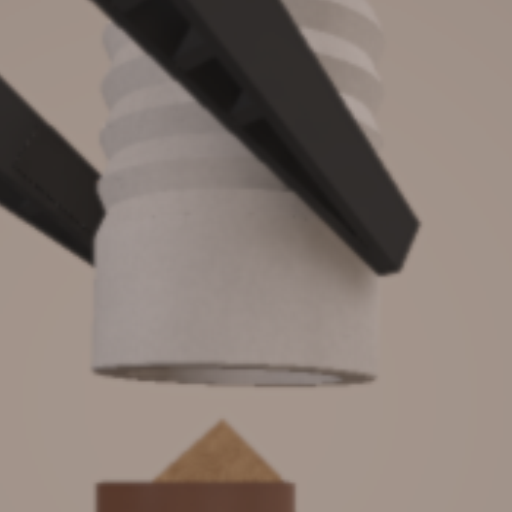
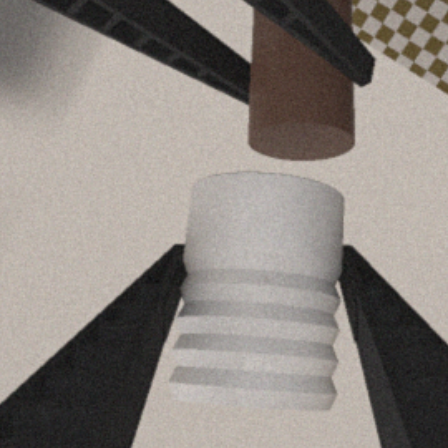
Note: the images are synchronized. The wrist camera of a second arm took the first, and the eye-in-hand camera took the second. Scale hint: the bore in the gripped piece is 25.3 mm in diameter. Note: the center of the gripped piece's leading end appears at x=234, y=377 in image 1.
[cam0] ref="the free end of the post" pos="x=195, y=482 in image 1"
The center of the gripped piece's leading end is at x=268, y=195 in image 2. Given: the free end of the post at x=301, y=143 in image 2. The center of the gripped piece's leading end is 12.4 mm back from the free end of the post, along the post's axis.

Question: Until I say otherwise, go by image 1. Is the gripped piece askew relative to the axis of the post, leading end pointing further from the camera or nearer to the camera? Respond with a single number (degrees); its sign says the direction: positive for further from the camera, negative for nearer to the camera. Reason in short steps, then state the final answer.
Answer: Leading end at x=234, y=377
20 mm back along its center line: x=238, y=210
If it were straight, that would be at x=233, y=211
The difference has a component of 1.6 px nearer to the camera
At about 2.16 px/mm, that's 1.6 / 2.16 = 0.7 mm
Its tail end leans asin(0.7 / 20) = 2° that way, so its leading end points further from the camera
So: 2
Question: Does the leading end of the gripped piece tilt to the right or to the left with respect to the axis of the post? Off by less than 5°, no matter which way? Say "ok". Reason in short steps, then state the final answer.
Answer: Leading end at x=234, y=377
20 mm back along its center line: x=238, y=210
If it were straight, that would be at x=233, y=211
The difference has a component of 5.0 px to the right
At about 8.4 px/mm, that's 5.0 / 8.4 = 0.6 mm
Its tail end leans asin(0.6 / 20) = 2° that way, so its leading end points to the left
So: ok
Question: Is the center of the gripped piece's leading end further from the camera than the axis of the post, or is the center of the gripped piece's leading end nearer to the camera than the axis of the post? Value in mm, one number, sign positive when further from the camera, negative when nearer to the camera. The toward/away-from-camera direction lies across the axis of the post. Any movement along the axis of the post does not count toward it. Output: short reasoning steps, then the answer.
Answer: Image 1: leading end at x=234, y=377, post at x=195, y=482
Image 2: leading end at x=268, y=195, post at x=301, y=143
Let g be the gap along the axis, d the offset away from image 1's camera, and s the offset to the right in image 1
s ≈ 4.6 mm
In image 1 it looks 12.5 mm out along the axis: 1.0 g - 0.01 d = 12.5
In image 2 it looks -7.2 mm across the axis (right is positive): 0.75 d - 0.66 s = -7.2
Solving: g = 12.4 mm, d = -5.6 mm
So: -5.6
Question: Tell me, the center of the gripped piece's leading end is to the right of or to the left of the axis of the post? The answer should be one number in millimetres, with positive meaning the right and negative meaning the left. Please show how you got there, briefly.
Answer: Leading end at x=234, y=377, post at x=195, y=482
Gap along the axis ≈ 12.4 mm
Pushed straight on, it lands at x=234, y=482
Its miss has a component of 38.6 px to the right
Scale that way ≈ 8.38 px/mm
Offset = 38.6 / 8.38 = 4.6 mm
So: 4.6
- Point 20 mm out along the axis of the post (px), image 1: x=195, y=321
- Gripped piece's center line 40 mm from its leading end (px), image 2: x=252, y=389
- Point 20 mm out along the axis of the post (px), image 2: x=300, y=229
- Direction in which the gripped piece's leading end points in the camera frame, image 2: [0.07, -0.94, 0.34]
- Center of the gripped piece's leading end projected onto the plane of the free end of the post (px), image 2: x=269, y=142
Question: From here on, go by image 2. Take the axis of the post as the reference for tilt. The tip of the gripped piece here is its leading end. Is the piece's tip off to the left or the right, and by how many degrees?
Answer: The right, 3°
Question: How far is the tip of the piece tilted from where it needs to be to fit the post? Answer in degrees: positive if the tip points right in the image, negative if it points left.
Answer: +3°
